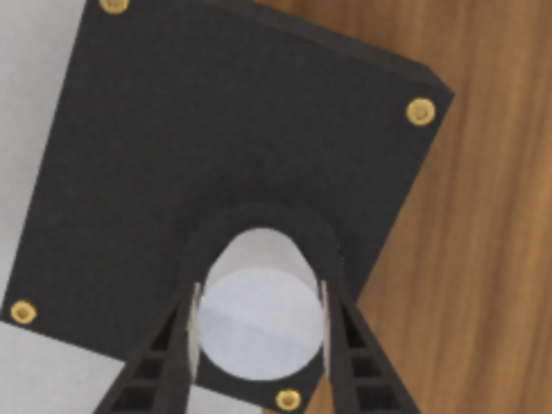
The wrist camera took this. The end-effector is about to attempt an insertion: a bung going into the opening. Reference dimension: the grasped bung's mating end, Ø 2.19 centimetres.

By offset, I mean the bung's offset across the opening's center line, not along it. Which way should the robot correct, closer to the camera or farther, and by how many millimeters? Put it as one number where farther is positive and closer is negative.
+4.5 mm
